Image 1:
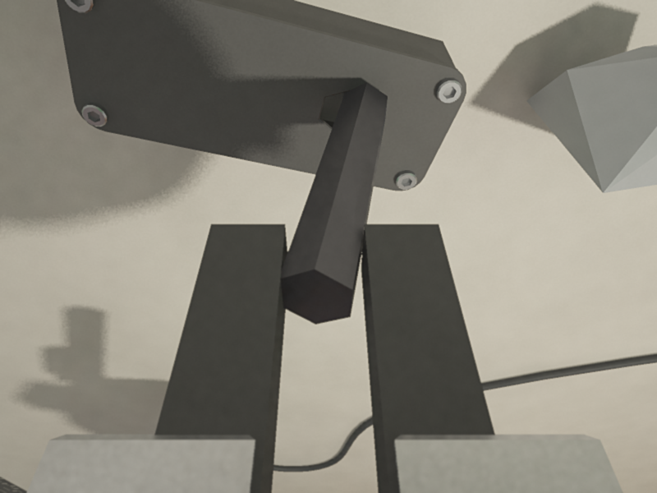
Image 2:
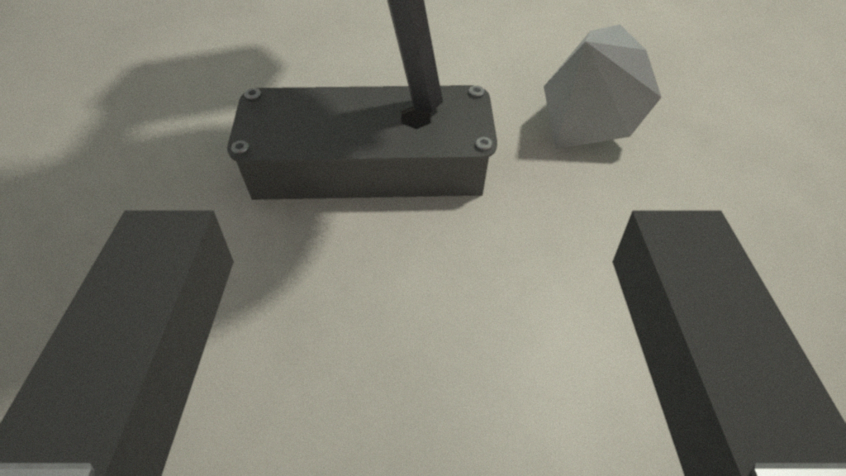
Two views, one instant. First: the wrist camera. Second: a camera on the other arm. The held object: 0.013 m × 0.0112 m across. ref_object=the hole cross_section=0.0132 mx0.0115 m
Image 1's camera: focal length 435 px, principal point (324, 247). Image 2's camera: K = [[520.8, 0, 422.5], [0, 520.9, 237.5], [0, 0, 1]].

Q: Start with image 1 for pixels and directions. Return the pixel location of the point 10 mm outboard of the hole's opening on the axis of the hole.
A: (343, 133)

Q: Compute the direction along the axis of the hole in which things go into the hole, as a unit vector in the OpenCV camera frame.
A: [0.00, -0.72, 0.70]

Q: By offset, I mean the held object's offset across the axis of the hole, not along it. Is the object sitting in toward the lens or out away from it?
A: in

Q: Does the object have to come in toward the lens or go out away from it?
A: out

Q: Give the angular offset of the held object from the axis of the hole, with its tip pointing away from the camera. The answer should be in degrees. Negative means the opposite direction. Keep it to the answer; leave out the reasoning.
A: +4

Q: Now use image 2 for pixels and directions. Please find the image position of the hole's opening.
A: (415, 117)

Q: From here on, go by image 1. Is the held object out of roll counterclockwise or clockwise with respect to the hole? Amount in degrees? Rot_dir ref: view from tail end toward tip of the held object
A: Counterclockwise, 14 degrees

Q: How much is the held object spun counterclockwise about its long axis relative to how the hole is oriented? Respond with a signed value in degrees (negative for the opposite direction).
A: +14

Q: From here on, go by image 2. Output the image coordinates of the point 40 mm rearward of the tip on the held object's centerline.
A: (407, 9)

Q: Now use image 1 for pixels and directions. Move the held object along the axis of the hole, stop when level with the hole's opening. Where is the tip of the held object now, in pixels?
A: (364, 100)

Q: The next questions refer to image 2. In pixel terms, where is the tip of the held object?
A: (427, 101)

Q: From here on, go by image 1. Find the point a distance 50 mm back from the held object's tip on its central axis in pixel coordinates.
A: (334, 225)

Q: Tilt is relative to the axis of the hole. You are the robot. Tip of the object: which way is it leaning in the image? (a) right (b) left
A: a

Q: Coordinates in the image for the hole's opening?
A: (342, 113)

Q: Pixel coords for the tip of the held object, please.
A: (365, 106)

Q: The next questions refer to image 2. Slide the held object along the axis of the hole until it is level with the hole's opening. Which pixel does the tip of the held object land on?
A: (427, 108)

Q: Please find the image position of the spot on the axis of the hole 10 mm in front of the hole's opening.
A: (415, 97)

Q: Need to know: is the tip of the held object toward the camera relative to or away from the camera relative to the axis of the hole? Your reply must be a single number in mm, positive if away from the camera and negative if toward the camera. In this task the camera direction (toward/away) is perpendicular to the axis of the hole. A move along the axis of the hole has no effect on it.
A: +5

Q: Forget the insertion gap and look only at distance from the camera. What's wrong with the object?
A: Too far from the camera.
